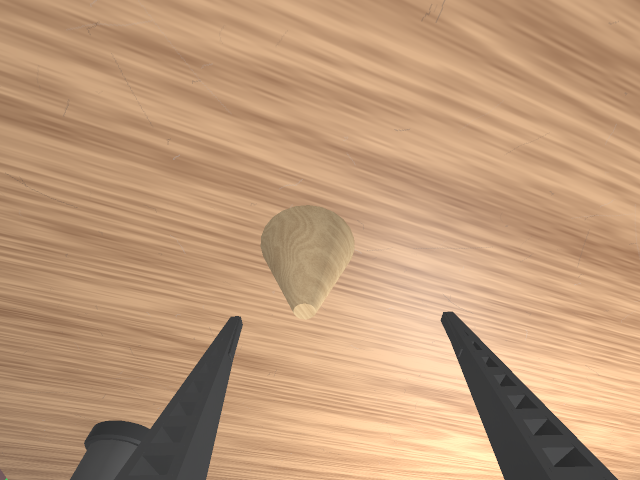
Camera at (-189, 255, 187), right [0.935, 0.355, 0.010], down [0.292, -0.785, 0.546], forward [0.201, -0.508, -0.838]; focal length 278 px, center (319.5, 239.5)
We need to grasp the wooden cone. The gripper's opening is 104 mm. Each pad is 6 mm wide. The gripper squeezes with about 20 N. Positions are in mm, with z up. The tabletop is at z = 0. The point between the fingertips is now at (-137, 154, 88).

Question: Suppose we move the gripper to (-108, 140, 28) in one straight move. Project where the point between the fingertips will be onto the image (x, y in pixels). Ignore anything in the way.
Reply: (364, 275)

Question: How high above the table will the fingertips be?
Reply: 28 mm

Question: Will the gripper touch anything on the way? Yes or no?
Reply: Yes

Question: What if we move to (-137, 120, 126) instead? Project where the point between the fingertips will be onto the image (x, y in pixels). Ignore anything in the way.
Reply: (319, 426)

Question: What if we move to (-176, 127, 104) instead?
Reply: (250, 358)

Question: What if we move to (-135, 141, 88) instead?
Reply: (335, 334)

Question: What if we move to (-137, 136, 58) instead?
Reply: (327, 299)

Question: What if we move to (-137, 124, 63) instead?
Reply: (320, 316)

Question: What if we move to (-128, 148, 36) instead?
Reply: (346, 267)
